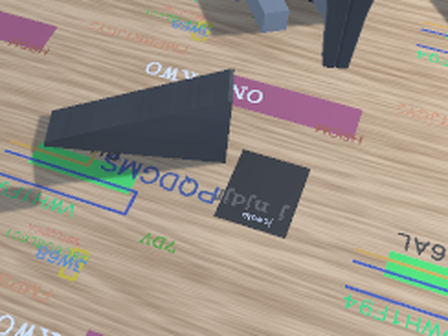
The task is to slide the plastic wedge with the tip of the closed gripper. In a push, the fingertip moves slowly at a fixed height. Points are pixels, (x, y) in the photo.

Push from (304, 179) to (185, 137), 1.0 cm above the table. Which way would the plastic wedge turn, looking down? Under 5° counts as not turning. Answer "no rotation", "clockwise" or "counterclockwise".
no rotation
